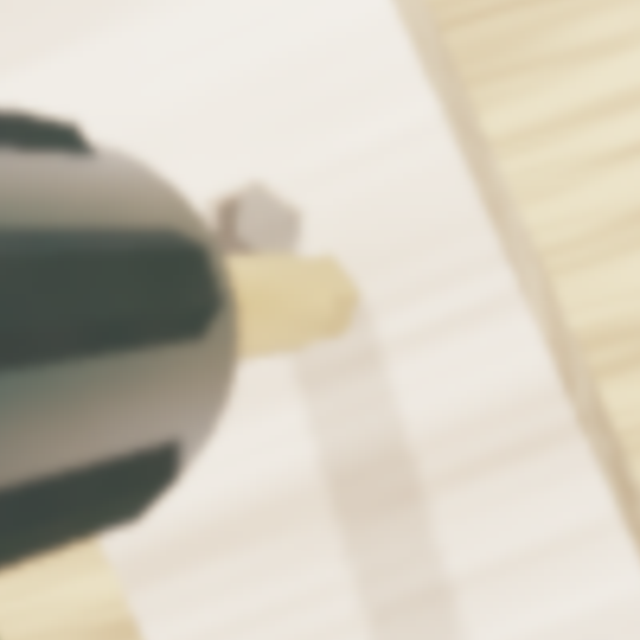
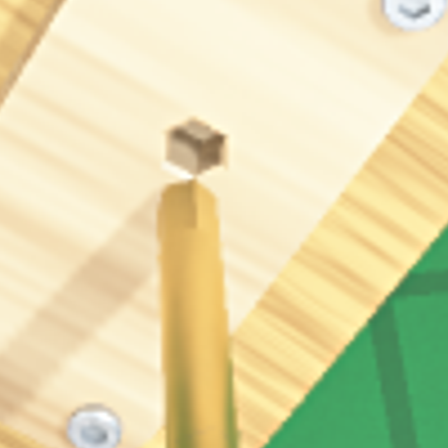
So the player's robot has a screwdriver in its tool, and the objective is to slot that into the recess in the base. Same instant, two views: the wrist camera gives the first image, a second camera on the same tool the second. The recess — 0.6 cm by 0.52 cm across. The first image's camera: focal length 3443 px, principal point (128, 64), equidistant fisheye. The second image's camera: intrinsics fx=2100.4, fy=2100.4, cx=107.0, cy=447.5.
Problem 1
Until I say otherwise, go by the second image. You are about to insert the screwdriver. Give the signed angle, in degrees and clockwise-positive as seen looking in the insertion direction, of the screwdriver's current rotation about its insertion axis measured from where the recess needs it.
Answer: +14°
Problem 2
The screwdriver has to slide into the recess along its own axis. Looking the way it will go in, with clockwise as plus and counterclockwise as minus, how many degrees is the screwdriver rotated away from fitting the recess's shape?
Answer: +14°
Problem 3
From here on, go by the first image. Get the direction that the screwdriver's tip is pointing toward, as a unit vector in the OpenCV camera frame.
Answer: [0.24, 0.04, 0.97]
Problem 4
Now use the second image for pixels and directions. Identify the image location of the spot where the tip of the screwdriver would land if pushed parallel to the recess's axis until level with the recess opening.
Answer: (187, 199)
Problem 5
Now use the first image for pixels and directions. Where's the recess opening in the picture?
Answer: (254, 236)
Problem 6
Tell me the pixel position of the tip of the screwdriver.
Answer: (317, 298)
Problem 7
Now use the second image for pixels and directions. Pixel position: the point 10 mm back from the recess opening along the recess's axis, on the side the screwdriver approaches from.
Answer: (179, 211)
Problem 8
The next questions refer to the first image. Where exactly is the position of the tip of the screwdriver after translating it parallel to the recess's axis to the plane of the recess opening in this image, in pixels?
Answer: (319, 296)
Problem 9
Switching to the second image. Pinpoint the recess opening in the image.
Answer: (193, 151)
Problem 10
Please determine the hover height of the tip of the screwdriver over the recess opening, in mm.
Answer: 0.6 mm
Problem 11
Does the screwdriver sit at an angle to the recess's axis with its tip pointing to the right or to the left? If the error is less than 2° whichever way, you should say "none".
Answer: Left
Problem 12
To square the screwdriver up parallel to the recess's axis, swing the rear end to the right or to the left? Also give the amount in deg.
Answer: Left, 8°
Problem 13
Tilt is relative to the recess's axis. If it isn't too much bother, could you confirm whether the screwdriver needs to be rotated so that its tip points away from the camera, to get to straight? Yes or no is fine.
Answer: No
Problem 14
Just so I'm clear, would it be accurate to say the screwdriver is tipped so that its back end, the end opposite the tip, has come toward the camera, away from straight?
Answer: Yes
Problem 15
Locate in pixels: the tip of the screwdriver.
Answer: (186, 203)
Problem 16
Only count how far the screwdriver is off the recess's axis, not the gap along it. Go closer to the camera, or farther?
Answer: Closer.
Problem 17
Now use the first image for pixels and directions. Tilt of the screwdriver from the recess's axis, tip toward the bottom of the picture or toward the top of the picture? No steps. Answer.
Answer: Down
